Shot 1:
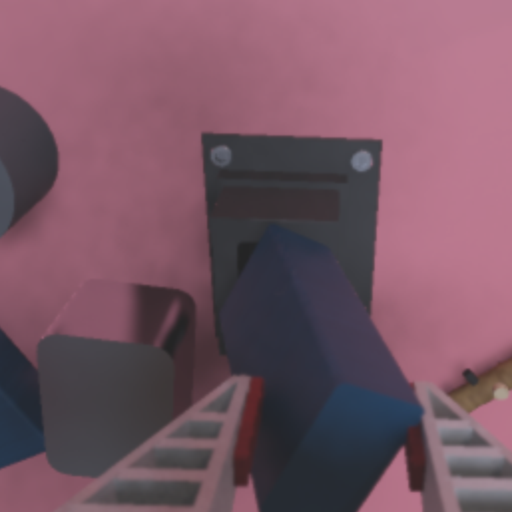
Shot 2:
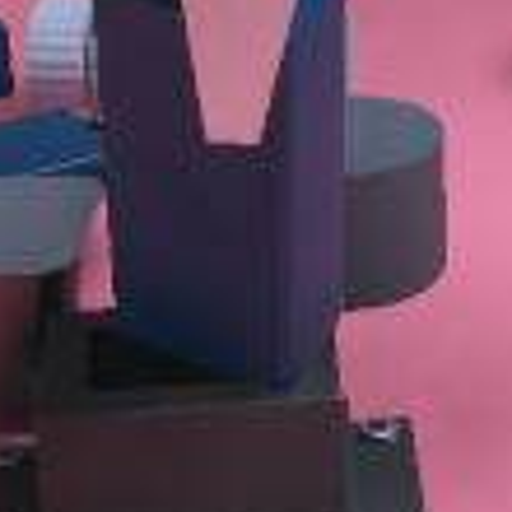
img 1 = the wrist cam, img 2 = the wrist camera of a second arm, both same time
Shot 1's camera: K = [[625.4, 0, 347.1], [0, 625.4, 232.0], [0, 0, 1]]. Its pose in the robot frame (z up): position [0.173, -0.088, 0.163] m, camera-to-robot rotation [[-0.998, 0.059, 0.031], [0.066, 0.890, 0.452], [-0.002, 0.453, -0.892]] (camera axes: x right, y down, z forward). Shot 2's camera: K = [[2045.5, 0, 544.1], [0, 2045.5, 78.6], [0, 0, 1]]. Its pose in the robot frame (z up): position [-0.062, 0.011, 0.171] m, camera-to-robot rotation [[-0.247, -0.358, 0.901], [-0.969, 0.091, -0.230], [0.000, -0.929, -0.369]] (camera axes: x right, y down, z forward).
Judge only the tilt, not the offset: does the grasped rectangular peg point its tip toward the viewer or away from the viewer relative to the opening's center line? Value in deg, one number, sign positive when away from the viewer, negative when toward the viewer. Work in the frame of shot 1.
5

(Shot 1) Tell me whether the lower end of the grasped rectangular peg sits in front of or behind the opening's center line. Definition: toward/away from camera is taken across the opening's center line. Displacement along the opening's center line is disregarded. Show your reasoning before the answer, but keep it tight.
Shot 1: tip at (274, 282), opening at (275, 293)
Shot 2: tip at (229, 323), opening at (190, 351)
Let g be the gap along the axis, d the offset away from shot 1's camera, and s the offset to the right in shot 1
s ≈ -0.6 mm
In shot 1 it looks -2.4 mm out along the axis: 0.55 g + 0.84 d = -2.4
In shot 2 it looks 3.4 mm out along the axis: 0.88 g + 0.11 d - 0.47 s = 3.4
Solving: g = 4.2 mm, d = -5.6 mm
So: in front

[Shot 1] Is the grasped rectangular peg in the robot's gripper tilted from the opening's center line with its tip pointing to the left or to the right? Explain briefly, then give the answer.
Tip at (274, 282)
50 mm back along its center line: (327, 421)
If it were straight, that would be at (244, 435)
The difference has a component of 78.7 px to the right
At about 5.79 px/mm, that's 78.7 / 5.79 = 13.6 mm
Its back end leans asin(13.6 / 50) = 16° that way, so its tip points to the left
So: left

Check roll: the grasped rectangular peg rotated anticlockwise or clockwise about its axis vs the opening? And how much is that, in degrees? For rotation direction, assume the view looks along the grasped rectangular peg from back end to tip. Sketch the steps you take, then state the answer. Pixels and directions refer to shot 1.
Across its tip, its midline runs from (248, 328) to (302, 235)
Matched to the opening, that would run from (275, 330) to (273, 231)
So it's rolled about 29° clockwise
So: 29° clockwise

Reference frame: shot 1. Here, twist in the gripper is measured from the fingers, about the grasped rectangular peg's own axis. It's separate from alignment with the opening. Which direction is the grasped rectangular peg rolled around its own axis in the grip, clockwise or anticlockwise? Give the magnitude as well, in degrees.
29° clockwise

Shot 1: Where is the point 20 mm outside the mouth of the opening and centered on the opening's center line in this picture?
(266, 341)

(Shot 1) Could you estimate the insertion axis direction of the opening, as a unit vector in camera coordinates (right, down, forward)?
[0.00, -0.45, 0.89]

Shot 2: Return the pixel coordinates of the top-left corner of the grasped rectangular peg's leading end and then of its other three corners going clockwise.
(173, 256), (344, 314), (288, 395), (110, 332)

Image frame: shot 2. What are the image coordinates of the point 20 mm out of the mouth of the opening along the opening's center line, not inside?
(181, 224)

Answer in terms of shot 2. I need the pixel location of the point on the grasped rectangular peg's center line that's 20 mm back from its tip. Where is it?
(226, 217)

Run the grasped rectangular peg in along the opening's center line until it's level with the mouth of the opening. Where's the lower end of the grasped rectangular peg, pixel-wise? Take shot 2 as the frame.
(230, 350)

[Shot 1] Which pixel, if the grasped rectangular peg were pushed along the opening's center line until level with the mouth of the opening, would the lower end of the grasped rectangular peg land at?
(276, 273)
